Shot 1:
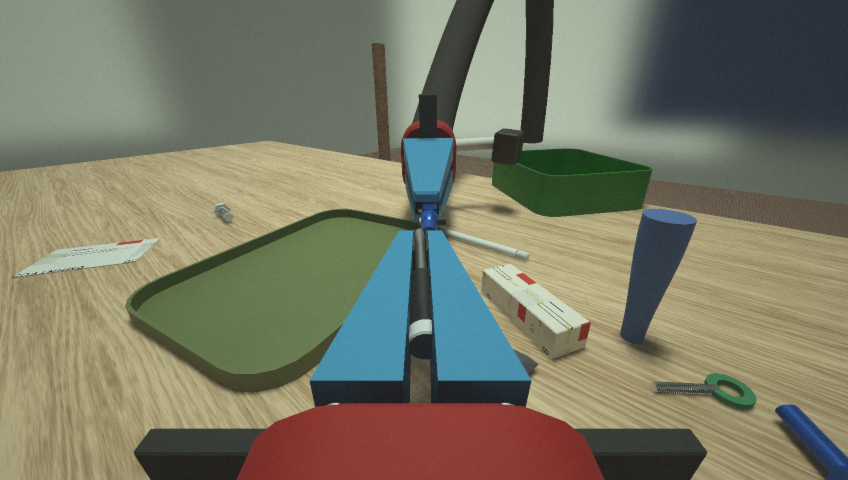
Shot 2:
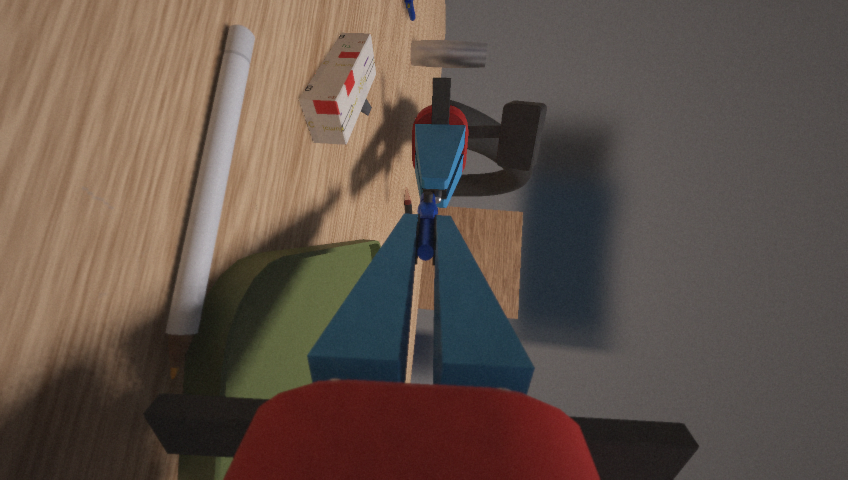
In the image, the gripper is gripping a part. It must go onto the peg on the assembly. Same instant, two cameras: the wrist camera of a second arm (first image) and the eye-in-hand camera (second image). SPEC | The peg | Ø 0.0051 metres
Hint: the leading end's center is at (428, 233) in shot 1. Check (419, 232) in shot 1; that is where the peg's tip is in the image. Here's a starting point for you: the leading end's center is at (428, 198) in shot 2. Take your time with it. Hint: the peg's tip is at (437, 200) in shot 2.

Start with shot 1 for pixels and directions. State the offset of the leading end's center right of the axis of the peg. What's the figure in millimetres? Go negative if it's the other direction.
5.3
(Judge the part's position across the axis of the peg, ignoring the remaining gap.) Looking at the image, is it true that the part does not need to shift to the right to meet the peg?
Yes
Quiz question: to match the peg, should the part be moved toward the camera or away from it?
Toward it
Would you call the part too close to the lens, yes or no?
No
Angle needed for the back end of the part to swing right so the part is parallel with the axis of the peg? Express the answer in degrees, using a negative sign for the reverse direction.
-4
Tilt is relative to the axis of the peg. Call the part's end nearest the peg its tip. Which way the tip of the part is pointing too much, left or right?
It points too much to the left.
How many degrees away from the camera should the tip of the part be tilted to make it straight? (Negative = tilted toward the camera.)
-2°
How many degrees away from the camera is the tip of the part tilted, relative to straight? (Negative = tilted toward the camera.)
2°
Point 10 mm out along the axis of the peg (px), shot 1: (418, 224)
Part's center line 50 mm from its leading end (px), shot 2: (426, 237)
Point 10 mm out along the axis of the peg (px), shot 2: (436, 207)
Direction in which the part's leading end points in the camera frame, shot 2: [0.04, -0.49, 0.87]
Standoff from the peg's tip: 8.7 mm
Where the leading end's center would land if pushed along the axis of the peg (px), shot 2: (428, 192)
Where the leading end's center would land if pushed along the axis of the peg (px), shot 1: (429, 240)
